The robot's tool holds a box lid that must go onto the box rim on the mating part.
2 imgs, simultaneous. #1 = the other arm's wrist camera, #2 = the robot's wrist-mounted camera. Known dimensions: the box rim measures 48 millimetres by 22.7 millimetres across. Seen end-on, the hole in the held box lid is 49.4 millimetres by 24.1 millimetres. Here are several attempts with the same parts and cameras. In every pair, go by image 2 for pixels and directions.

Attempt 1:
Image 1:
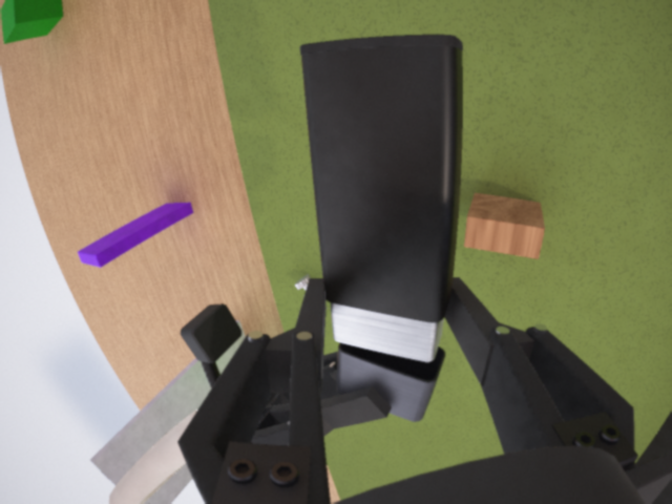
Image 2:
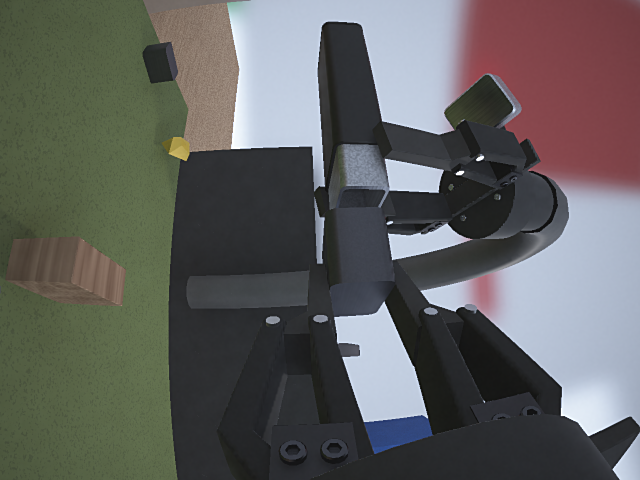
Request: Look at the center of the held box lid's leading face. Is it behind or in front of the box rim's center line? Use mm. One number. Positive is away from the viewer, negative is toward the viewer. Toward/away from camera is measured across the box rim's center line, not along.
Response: 0
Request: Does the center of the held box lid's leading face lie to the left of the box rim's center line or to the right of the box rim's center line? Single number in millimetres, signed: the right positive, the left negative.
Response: -5
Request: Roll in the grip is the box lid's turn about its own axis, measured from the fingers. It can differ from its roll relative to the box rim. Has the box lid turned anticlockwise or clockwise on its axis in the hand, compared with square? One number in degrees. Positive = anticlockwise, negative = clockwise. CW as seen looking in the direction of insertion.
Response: 0
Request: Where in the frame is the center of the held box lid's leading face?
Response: [350, 235]
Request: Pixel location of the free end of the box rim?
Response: [357, 209]
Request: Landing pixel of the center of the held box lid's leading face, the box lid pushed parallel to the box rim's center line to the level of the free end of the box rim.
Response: [347, 210]
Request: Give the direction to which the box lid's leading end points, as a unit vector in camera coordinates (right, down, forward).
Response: [-0.06, -0.89, 0.45]
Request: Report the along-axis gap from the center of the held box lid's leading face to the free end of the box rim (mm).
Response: 13

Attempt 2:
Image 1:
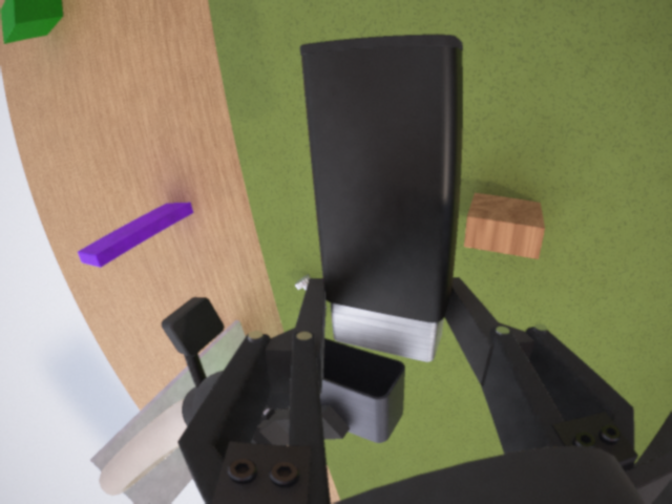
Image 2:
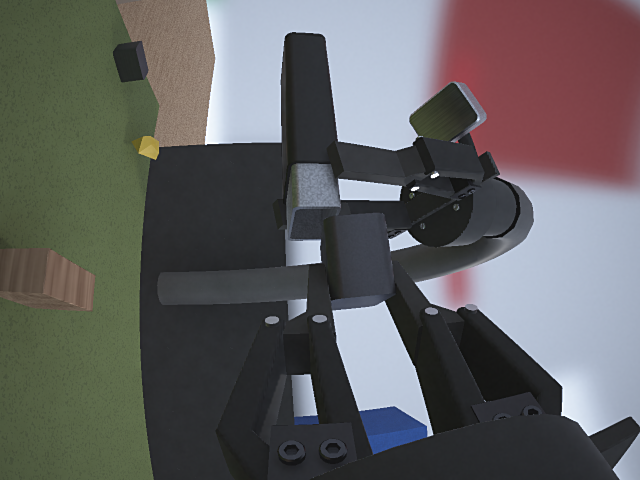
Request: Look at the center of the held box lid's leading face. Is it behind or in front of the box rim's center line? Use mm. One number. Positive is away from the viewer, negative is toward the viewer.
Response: -12
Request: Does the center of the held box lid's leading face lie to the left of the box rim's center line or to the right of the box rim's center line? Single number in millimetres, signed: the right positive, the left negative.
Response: 18
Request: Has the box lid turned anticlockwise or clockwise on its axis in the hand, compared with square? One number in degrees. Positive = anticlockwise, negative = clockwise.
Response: 0
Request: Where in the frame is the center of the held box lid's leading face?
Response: [348, 233]
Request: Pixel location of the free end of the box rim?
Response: [311, 225]
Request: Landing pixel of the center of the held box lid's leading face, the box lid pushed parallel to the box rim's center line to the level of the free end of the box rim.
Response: [346, 213]
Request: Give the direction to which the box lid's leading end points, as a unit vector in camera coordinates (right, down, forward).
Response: [-0.09, -0.95, 0.28]
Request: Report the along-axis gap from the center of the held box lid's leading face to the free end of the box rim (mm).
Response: 10
